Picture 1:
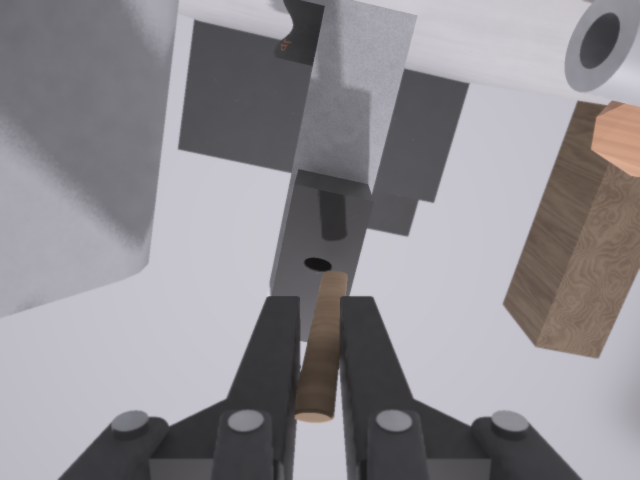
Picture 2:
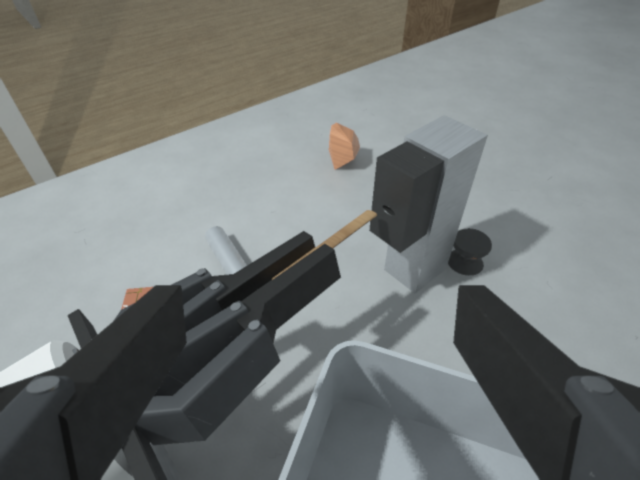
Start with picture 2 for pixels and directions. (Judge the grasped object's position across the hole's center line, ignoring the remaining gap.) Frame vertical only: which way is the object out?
Toward the top
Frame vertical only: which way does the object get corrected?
Toward the bottom
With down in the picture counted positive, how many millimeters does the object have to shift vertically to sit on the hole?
3.9 mm
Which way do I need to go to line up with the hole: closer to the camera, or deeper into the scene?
Closer to the camera.
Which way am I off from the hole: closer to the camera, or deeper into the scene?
Deeper into the scene.
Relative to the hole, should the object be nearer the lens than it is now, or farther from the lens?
Nearer
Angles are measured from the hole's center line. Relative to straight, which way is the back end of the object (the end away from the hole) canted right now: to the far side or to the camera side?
Camera side
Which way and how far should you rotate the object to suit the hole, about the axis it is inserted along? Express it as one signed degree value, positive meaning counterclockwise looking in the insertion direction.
-12°
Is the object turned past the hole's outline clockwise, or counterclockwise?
counterclockwise
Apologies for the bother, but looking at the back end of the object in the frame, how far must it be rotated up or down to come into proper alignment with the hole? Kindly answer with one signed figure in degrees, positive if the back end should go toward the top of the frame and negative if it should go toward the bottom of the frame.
+4°
